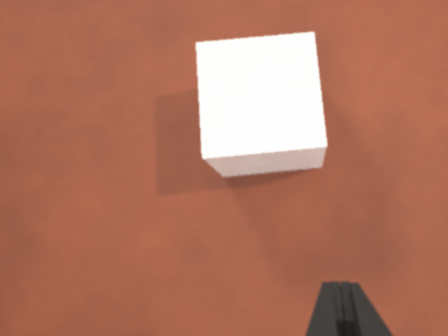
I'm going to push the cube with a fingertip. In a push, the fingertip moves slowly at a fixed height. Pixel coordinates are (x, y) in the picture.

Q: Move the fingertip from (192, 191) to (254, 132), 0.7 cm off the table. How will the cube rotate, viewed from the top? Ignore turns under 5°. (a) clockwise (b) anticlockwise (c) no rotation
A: b
